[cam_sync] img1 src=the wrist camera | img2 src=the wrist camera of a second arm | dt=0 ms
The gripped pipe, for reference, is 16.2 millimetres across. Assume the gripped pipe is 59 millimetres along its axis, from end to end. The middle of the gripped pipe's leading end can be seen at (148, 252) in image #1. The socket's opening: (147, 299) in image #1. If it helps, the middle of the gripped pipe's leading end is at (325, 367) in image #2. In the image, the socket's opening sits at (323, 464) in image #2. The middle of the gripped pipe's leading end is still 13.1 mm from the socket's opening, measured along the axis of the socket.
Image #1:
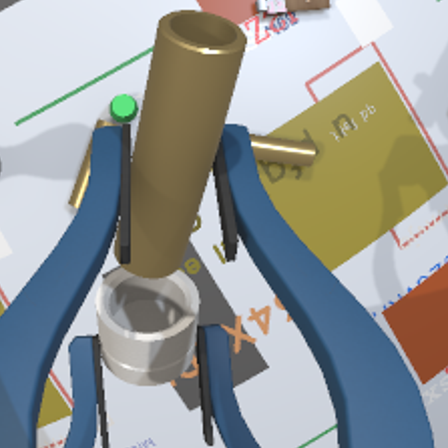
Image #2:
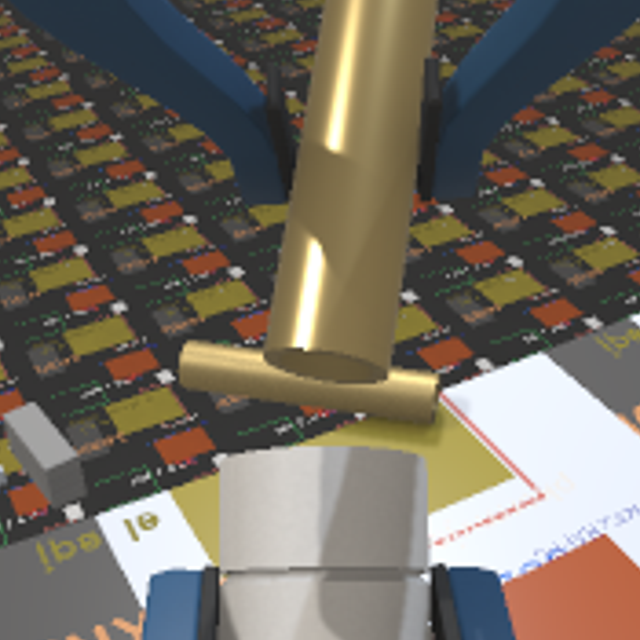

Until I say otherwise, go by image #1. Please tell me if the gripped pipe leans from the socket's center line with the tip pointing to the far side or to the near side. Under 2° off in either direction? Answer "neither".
neither
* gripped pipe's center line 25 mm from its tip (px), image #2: (353, 186)
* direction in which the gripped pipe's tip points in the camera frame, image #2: [-0.17, 0.94, -0.29]
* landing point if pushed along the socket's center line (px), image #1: (148, 286)
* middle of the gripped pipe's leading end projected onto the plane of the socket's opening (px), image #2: (326, 469)
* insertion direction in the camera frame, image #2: [0.00, 0.95, -0.31]
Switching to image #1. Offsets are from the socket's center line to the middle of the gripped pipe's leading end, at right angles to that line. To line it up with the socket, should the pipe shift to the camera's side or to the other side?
the camera's side
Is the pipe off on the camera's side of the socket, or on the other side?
the other side
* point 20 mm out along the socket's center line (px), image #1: (147, 245)
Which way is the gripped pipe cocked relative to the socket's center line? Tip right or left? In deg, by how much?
10° left
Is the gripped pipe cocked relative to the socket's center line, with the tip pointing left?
yes
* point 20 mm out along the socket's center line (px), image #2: (321, 304)
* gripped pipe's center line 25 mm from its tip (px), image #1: (168, 172)
